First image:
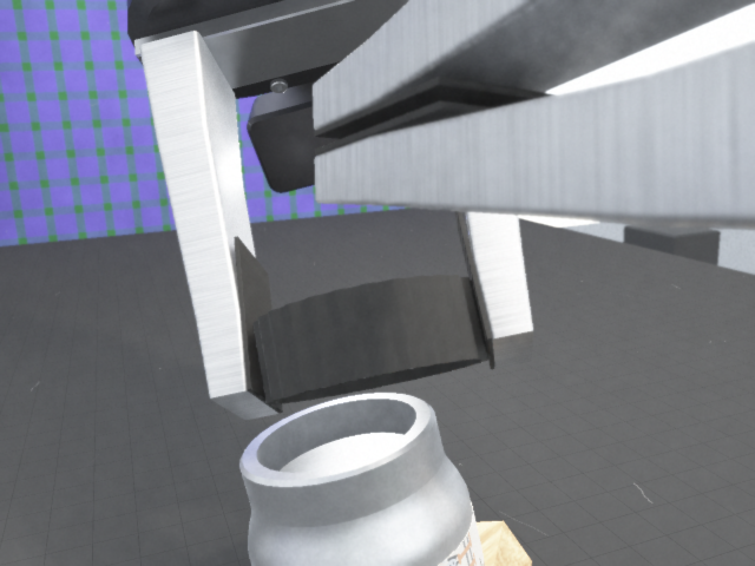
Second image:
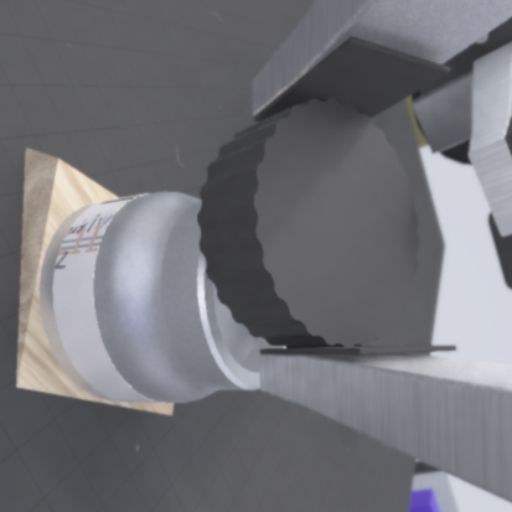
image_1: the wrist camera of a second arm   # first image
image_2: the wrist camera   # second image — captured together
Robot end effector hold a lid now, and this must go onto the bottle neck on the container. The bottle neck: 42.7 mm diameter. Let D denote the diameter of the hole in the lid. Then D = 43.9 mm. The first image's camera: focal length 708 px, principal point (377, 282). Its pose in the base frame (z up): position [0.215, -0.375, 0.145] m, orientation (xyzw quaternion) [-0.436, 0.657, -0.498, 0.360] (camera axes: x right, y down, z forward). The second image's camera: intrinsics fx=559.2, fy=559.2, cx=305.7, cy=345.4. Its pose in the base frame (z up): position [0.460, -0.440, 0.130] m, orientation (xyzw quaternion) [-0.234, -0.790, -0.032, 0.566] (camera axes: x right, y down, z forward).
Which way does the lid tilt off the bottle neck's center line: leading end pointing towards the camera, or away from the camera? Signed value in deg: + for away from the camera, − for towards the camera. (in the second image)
21
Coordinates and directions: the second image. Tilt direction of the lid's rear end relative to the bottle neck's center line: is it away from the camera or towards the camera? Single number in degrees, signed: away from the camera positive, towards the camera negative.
-21
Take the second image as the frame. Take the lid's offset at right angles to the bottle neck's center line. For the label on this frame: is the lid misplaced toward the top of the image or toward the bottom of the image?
Top
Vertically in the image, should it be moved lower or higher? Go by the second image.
Lower
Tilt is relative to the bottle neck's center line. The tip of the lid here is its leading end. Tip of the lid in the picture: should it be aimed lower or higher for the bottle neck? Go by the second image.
higher
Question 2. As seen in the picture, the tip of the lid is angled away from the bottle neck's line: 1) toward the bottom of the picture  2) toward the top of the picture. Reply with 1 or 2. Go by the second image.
1
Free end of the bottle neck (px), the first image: (336, 431)
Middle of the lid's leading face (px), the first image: (378, 382)
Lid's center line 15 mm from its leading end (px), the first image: (365, 312)
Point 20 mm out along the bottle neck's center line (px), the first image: (313, 343)
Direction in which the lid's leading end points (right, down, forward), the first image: [0.20, 0.96, -0.19]
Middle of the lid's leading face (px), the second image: (291, 238)
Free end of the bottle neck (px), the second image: (256, 293)
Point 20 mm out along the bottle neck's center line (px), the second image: (341, 288)
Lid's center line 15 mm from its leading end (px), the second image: (343, 227)
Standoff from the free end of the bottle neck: 8.8 mm
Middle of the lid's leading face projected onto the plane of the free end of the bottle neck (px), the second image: (255, 242)
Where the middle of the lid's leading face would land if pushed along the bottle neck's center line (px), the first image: (388, 420)
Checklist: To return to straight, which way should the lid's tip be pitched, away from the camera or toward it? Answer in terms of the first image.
The tip should be pitched 21° away from the camera.
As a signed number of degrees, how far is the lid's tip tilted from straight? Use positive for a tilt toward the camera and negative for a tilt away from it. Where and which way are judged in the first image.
+21°
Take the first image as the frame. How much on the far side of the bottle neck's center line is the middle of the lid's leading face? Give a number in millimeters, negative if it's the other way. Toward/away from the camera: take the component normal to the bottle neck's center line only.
-1.7
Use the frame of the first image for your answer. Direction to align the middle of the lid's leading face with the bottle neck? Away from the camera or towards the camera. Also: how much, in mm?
Away, 1.7 mm
